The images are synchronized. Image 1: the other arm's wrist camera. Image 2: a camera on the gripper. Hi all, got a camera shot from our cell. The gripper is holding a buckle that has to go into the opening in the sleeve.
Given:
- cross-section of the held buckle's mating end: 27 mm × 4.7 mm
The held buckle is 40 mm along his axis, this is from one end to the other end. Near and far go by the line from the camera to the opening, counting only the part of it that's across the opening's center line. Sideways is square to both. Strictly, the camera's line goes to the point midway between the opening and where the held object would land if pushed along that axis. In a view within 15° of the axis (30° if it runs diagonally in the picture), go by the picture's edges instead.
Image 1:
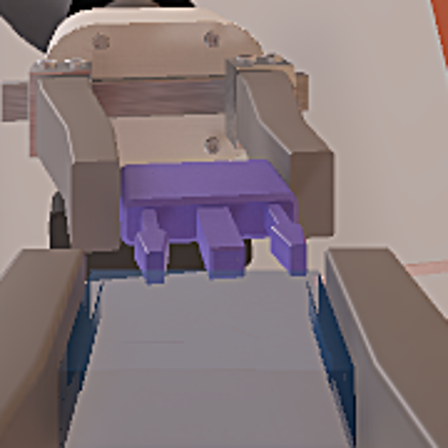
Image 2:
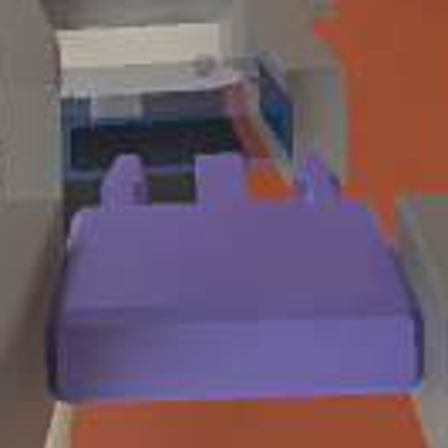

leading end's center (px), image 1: (227, 264)
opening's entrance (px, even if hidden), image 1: (204, 299)
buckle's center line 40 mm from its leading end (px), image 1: (196, 180)
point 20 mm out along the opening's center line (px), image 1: (203, 240)
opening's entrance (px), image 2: (179, 142)
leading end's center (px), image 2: (218, 172)
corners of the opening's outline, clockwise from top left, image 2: (69, 127), (284, 113), (285, 156), (70, 172)
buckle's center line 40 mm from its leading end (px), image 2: (236, 355)
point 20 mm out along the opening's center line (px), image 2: (199, 203)
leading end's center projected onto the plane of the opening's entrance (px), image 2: (206, 142)
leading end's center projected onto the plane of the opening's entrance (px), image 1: (230, 297)

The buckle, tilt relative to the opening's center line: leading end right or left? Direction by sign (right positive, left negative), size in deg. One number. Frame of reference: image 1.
6.7

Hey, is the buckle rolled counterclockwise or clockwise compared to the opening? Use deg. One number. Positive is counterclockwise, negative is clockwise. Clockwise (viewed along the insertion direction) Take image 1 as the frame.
0.0

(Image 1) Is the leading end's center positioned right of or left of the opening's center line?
right

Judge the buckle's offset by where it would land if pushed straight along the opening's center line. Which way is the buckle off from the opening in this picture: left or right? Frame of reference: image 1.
right

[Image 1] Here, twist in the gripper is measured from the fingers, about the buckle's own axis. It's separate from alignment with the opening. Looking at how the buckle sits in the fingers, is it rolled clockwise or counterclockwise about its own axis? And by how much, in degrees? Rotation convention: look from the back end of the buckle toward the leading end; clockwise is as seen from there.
0.0°

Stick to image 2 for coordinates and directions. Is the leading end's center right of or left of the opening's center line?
right
